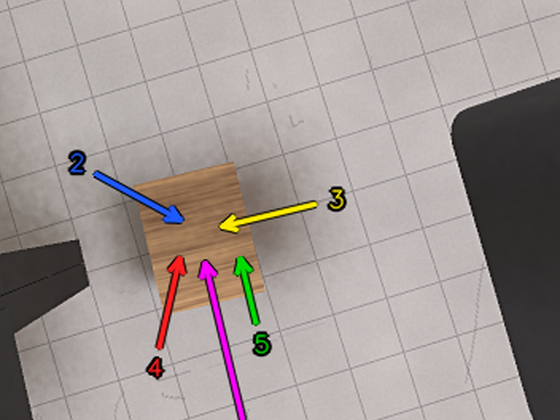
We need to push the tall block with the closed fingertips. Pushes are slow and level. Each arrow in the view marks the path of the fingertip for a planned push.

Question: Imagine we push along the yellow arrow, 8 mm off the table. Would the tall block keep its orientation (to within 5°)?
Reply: Yes.
